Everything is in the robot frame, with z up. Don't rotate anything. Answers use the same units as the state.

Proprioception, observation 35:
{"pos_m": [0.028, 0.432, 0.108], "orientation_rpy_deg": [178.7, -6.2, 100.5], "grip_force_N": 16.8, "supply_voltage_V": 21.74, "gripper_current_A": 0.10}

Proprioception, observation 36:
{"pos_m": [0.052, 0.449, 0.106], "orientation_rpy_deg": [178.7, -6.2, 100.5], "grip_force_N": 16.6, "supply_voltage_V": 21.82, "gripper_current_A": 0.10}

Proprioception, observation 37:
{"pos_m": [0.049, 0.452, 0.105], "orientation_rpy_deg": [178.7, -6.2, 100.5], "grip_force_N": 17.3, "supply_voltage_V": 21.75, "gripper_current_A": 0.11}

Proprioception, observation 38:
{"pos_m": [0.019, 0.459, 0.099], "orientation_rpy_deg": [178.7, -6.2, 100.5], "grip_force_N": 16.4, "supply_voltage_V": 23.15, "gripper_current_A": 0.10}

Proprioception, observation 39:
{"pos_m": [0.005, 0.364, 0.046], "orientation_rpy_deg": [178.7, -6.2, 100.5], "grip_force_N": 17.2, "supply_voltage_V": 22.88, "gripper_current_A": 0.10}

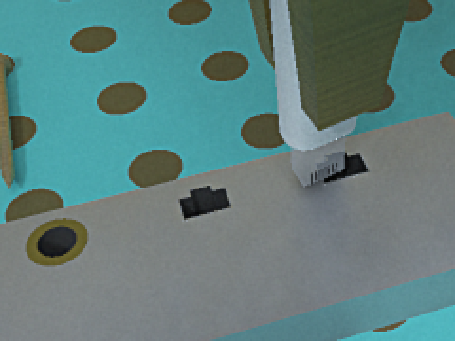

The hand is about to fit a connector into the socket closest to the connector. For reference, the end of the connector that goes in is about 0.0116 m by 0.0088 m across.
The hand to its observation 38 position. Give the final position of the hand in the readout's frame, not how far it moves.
[0.019, 0.459, 0.099]
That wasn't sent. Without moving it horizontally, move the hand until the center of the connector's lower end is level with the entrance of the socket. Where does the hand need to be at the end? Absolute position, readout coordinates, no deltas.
[0.005, 0.364, 0.044]
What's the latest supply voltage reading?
22.88 V
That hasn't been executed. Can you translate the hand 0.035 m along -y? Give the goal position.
[0.005, 0.329, 0.046]
